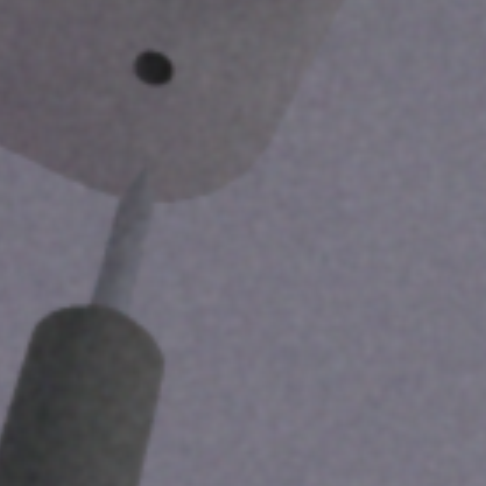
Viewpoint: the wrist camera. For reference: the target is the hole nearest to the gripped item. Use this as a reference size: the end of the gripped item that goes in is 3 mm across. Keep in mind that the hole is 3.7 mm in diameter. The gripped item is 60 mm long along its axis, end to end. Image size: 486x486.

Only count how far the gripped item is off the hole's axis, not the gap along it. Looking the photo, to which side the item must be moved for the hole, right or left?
Left
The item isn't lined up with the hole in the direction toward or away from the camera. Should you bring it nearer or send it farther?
Nearer
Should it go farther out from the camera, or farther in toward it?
Farther in toward the camera, 1.4 mm.
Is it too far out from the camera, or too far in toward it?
Too far out from the camera, 1.4 mm.
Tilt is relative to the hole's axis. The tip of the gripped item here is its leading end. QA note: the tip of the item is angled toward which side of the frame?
Left
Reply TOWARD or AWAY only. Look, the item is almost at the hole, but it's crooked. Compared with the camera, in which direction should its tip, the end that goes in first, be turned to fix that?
AWAY
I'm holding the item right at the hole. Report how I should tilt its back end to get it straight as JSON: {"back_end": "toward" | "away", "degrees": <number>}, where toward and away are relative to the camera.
{"back_end": "toward", "degrees": 5}
